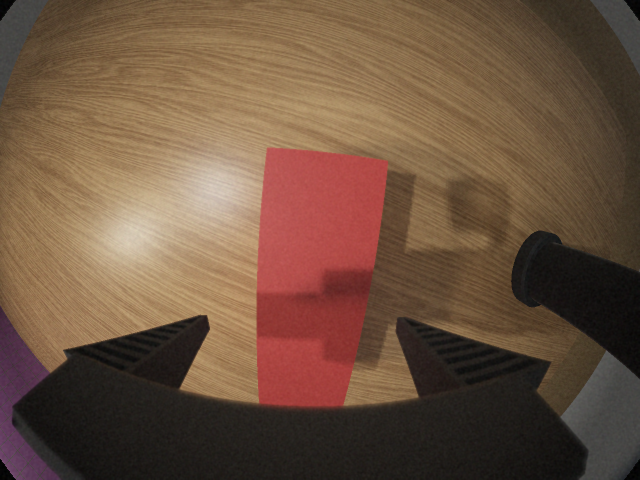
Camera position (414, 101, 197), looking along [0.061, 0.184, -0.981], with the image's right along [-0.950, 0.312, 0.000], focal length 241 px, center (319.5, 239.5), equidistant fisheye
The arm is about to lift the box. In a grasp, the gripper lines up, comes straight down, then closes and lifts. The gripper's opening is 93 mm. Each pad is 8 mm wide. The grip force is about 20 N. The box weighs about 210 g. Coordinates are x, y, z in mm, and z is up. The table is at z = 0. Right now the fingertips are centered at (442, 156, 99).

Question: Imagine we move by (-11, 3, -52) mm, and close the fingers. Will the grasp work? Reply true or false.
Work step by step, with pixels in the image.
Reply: Open fingertips: (254, 284) and (390, 283)
Their height above the table: 47 mm
Way in: clear.
The fingers overlap it by 22 mm from their tips.
Width at the pads: 67 mm
Once gripped, the pads press on it about 5° from head-on.
Weight: about 210 g
Center of mass: (312, 290), 9 mm horizontally from the middle of where it's gripped
The pads can hold that.
Answer: true
